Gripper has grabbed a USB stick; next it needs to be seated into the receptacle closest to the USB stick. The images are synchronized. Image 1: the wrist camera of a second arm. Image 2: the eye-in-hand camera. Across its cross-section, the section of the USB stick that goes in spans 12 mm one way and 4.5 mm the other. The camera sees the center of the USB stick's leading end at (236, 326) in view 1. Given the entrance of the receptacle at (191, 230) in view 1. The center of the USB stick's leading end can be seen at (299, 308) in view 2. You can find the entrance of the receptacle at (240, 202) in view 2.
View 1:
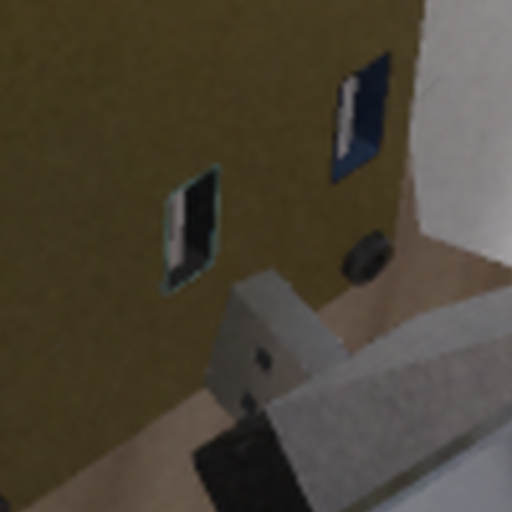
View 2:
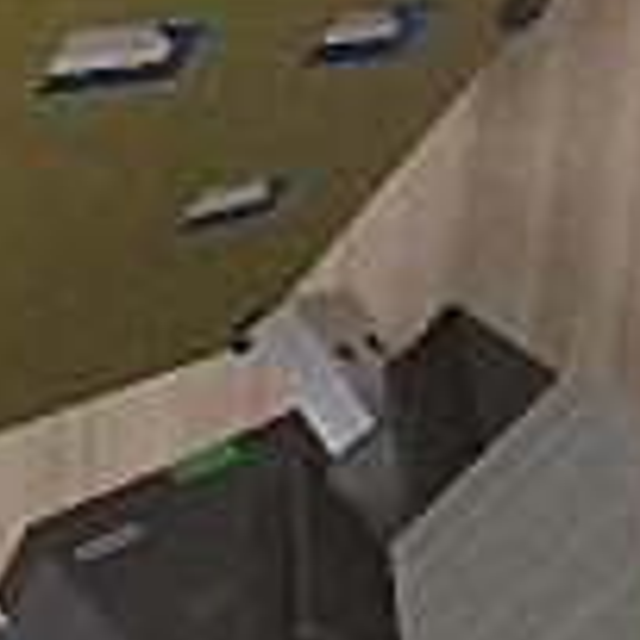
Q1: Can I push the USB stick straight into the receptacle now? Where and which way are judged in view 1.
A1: No. Tilt the USB stick's back end 3.3° toward the top of the picture, pivoting on its tip. Twist it 11.9° counterclockwise, as seen from its back end. Move the USB stick 3 mm toward the top of the picture. Then guide it straight in.
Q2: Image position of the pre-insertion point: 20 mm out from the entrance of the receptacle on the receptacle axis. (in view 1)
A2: (349, 385)
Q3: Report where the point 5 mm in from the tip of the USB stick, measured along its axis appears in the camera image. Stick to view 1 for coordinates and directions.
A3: (272, 367)
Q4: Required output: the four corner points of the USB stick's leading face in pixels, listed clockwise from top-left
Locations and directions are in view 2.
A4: (242, 333), (283, 297), (350, 285), (313, 318)
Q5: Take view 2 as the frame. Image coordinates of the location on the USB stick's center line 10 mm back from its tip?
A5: (373, 409)
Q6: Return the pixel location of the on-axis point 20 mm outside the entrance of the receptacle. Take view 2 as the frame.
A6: (399, 395)
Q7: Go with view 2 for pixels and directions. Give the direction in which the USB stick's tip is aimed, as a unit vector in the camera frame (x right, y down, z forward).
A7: [-0.58, -0.78, 0.23]
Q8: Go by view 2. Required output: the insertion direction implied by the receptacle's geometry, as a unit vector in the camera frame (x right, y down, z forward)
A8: [-0.61, -0.74, 0.27]
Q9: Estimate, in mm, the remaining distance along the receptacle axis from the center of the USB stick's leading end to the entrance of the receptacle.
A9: 9 mm
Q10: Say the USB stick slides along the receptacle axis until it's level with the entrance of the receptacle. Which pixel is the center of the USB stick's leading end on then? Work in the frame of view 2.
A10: (230, 224)
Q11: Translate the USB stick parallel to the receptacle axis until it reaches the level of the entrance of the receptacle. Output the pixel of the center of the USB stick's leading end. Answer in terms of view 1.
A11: (164, 255)
